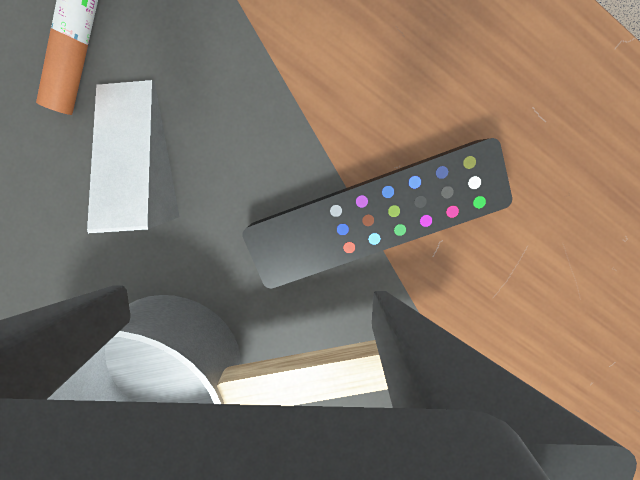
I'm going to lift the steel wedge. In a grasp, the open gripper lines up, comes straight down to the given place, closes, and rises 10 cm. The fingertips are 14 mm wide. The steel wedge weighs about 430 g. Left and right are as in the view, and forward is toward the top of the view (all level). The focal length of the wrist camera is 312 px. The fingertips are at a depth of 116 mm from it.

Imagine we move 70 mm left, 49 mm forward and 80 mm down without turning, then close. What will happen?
It's held firmly, and lifts cleanly.

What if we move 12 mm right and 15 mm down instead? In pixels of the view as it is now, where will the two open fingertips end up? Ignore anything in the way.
(179, 287) and (396, 292)

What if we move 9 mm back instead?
(132, 326) and (371, 331)

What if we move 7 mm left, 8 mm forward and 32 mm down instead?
(152, 258) and (347, 261)

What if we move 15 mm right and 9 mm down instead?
(177, 294) and (405, 298)
